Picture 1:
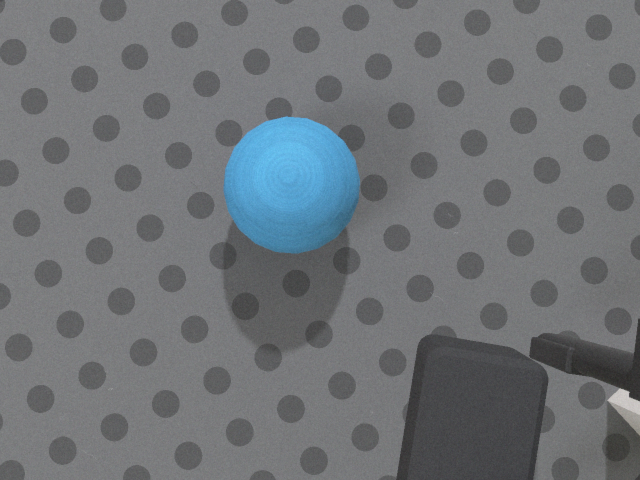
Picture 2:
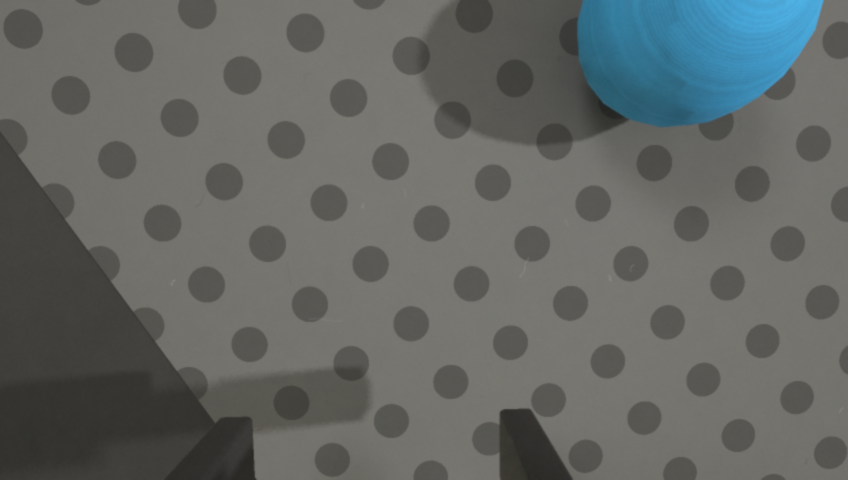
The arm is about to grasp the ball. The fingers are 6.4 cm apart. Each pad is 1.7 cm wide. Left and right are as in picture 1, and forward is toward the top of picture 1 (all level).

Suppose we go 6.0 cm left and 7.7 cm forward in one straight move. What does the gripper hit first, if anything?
Nothing
